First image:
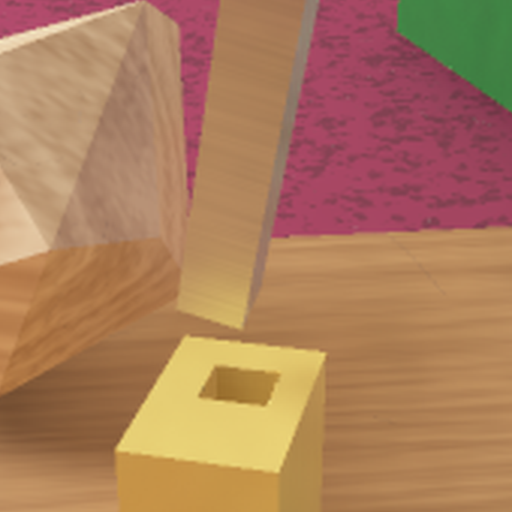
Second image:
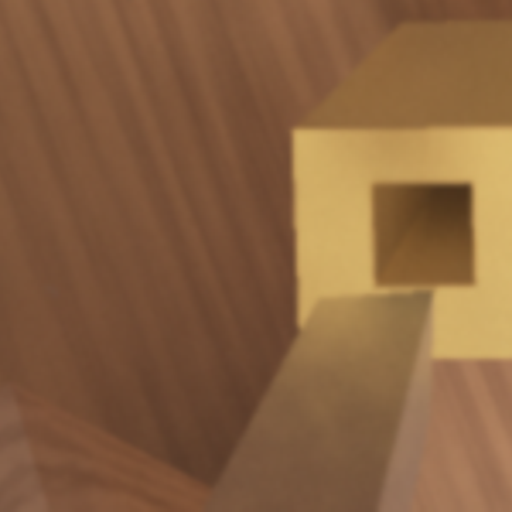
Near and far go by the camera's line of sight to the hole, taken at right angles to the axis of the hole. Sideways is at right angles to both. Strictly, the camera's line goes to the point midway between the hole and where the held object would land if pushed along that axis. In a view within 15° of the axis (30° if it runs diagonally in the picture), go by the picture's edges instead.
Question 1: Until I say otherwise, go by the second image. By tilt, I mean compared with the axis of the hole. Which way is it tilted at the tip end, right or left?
left

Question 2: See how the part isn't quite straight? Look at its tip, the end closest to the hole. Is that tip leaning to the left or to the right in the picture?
Left

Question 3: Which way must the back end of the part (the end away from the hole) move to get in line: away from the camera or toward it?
Away from the camera

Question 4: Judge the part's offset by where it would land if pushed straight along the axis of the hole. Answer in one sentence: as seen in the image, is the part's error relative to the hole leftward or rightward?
Its error is rightward.

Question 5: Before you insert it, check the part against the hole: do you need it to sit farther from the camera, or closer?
Closer

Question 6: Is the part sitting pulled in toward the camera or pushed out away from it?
Pushed out away from the camera, 3.1 mm.

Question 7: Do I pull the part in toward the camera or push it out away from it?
Pull it in toward the camera, 3.1 mm.
